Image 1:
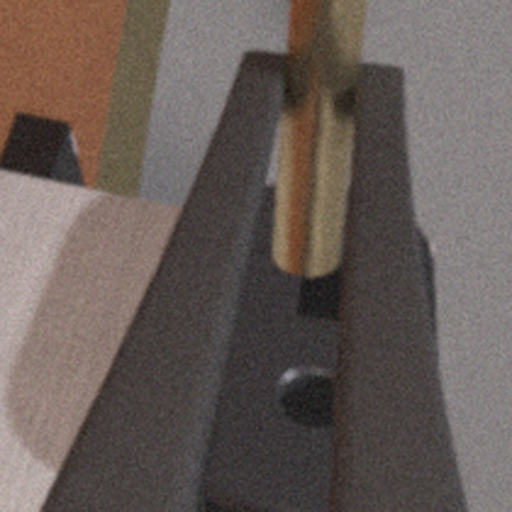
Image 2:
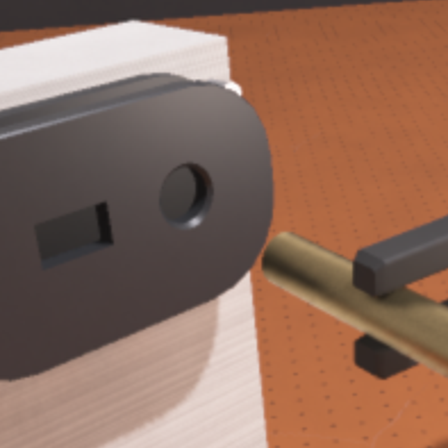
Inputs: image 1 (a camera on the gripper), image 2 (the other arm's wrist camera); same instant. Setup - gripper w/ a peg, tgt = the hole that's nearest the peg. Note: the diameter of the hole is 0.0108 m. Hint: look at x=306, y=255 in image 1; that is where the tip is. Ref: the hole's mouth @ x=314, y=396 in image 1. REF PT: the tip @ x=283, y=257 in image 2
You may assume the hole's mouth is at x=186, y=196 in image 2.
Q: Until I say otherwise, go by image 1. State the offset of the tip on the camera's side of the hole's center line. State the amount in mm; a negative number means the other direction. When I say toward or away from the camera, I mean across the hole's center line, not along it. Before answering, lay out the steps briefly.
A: Image 1: tip at x=306, y=255, hole at x=314, y=396
Image 2: tip at x=283, y=257, hole at x=186, y=196
Let g be the gap along the axis, d the offset away from image 1's camera, and s the offset to the right in image 1
s ≈ -4.2 mm
In image 1 it looks 19.4 mm out along the axis: 0.62 g + 0.79 d + 0.02 s = 19.4
In image 2 it looks 18.5 mm out along the axis: 0.64 g - 0.68 d - 0.37 s = 18.5
Solving: g = 28.7 mm, d = 2.1 mm
Answer: -2.1

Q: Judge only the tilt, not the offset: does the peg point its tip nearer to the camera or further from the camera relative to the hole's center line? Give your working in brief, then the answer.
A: If it were straight, the peg would be seen about 46° from end-on
It's seen about 52° from end-on
Its back end leans 52 - 46 = 6° further from the camera, so its tip points nearer to the camera
Answer: Nearer

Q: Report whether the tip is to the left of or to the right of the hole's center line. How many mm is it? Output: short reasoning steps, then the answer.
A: Tip at x=306, y=255, hole at x=314, y=396
Gap along the axis ≈ 28.9 mm
Pushed straight in, it lands at x=288, y=382
Its miss has a component of 27.0 px to the left
Scale that way ≈ 6.4 px/mm
Offset = 27.0 / 6.4 = 4.2 mm
Answer: 4.2 mm left

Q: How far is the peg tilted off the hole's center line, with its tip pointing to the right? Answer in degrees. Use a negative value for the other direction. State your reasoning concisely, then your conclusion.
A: Tip at x=306, y=255
30 mm back along its center line: x=322, y=64
If it were straight, that would be at x=332, y=76
The difference has a component of 11.9 px to the left
At about 8.2 px/mm, that's 11.9 / 8.2 = 1.5 mm
Its back end leans asin(1.5 / 30) = 3° that way, so its tip points to the right
Answer: 3
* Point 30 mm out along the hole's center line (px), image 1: x=335, y=264
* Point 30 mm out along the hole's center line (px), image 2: x=295, y=232
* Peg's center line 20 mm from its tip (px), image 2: x=359, y=297
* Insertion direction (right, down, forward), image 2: [-0.70, -0.30, 0.65]
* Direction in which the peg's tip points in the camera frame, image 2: [-0.64, -0.37, 0.68]
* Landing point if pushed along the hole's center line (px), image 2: x=179, y=220
